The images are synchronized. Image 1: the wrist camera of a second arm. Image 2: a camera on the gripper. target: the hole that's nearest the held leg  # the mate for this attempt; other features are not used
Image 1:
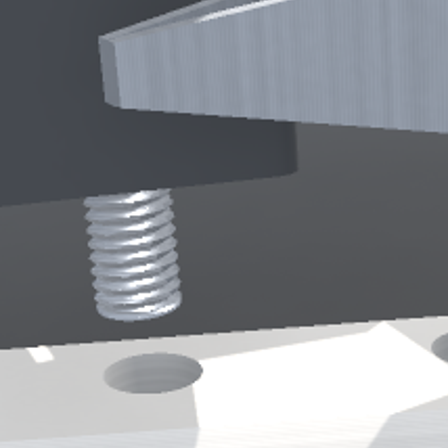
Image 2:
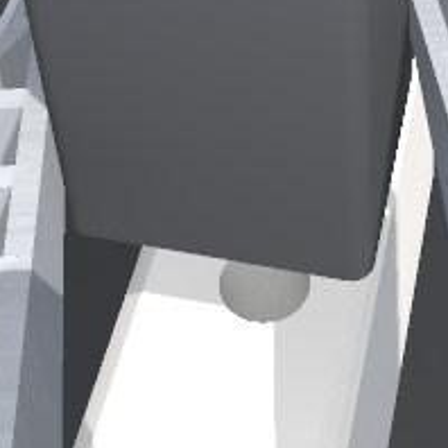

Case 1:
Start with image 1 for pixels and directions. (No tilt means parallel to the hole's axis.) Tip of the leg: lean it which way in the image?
Left
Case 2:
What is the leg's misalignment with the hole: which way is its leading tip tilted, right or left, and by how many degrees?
Right, 2 degrees
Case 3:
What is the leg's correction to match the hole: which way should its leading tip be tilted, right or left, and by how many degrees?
Left, 2 degrees
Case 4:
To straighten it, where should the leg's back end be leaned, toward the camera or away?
It should be leaned toward the camera.
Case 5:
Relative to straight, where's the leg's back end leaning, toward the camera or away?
It's leaning away from the camera.
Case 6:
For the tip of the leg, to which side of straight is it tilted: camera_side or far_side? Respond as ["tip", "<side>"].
["tip", "camera_side"]
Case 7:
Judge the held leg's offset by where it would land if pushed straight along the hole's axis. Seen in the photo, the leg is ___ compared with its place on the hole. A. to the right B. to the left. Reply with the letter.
B
